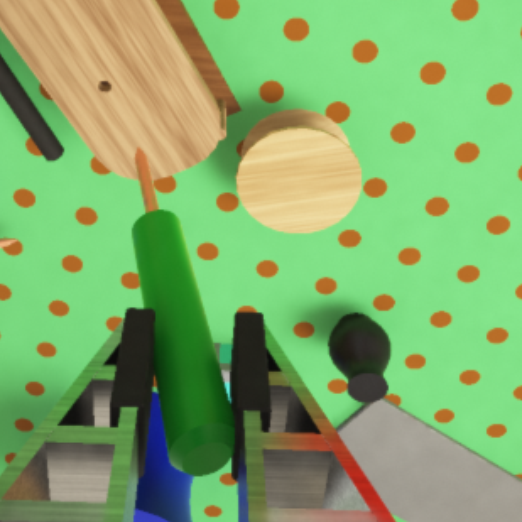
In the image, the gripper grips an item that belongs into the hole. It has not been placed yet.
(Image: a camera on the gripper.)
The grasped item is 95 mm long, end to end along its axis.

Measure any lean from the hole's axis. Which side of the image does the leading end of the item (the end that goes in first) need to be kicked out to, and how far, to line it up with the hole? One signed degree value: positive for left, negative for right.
-12.9°
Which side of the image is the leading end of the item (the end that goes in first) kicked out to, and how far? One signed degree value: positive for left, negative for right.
12.9°
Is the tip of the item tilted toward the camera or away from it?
away
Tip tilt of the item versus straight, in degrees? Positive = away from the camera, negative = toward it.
+5.4°
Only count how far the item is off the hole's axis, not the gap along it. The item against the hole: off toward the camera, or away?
away
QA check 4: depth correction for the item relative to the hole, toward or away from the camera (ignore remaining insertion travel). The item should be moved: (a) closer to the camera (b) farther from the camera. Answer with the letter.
a
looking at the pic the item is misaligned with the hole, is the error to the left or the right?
to the right
